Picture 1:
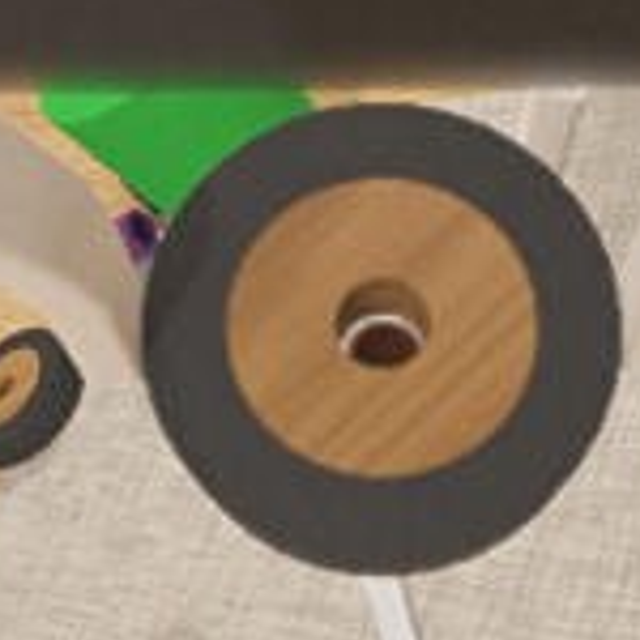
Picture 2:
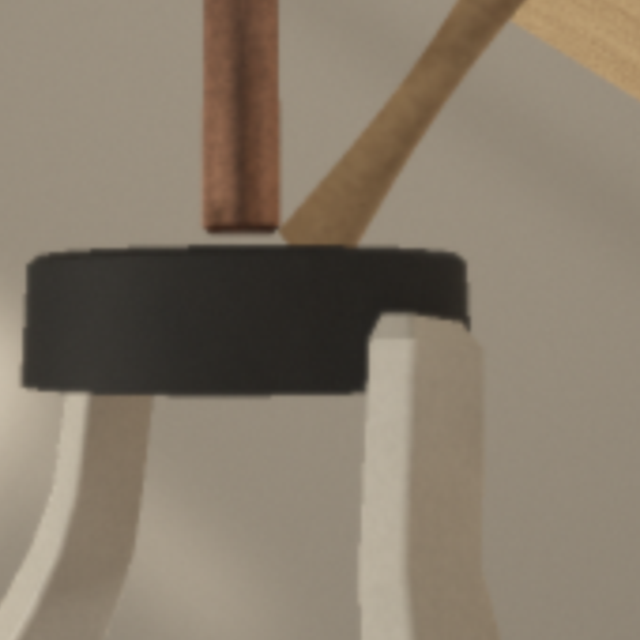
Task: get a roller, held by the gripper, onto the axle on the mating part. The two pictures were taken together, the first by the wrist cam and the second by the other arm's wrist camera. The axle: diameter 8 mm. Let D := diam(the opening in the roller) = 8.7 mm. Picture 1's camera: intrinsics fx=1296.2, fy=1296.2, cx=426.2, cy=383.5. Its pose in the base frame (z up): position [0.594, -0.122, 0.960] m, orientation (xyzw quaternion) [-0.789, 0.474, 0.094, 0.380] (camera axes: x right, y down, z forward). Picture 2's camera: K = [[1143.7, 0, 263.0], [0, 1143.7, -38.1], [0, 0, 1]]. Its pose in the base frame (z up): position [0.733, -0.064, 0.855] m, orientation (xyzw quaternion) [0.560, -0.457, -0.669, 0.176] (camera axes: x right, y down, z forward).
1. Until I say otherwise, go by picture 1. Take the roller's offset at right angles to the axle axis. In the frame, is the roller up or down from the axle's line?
It's down from the line in the frame.

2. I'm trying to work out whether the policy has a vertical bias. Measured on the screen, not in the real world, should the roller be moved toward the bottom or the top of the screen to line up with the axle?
Top
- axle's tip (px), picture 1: [383, 355]
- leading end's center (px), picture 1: [383, 357]
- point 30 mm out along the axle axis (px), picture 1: [382, 257]
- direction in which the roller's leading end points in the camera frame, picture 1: [-0.03, 0.24, 0.97]
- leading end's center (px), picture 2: [247, 257]
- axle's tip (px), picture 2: [241, 233]
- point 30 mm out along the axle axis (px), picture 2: [242, 564]
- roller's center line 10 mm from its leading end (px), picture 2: [247, 363]
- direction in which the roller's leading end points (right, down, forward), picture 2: [-0.01, -0.95, 0.30]
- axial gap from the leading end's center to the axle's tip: 0.23 cm
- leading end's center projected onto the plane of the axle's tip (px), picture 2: [247, 234]
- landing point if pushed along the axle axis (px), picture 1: [383, 363]

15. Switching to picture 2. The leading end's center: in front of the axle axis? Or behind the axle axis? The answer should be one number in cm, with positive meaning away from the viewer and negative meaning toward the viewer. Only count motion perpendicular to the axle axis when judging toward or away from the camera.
+0.05
